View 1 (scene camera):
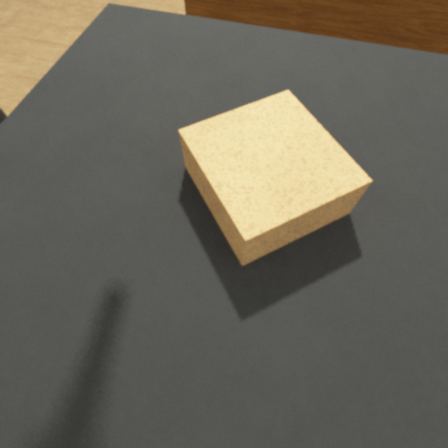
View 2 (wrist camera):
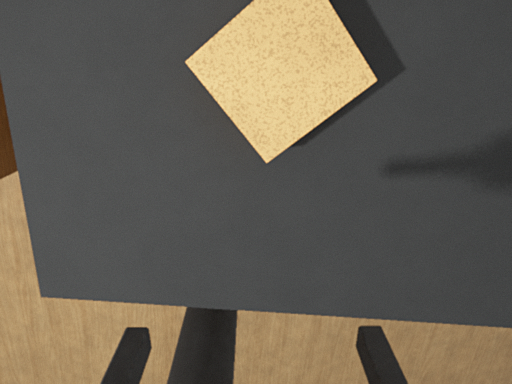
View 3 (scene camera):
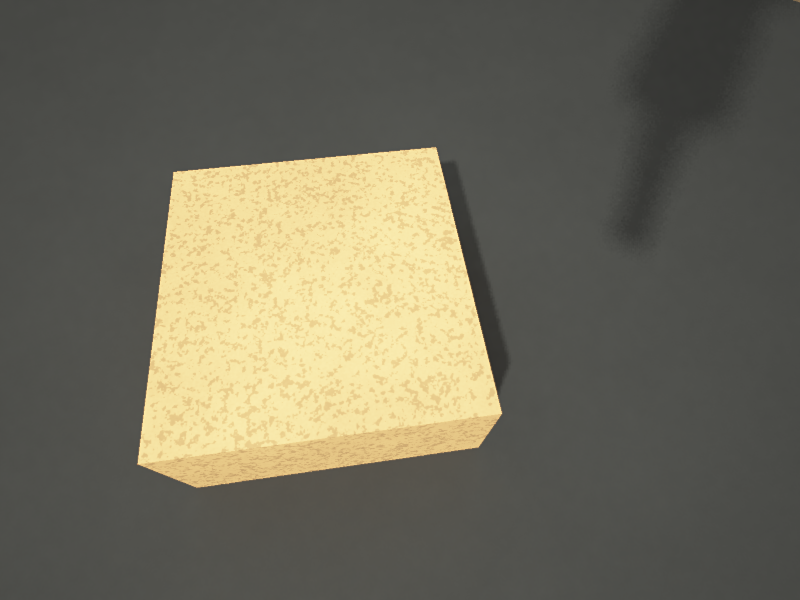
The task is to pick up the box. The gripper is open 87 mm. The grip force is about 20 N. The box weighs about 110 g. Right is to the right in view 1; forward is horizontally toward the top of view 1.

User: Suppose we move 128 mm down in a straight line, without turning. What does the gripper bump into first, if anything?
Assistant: Nothing
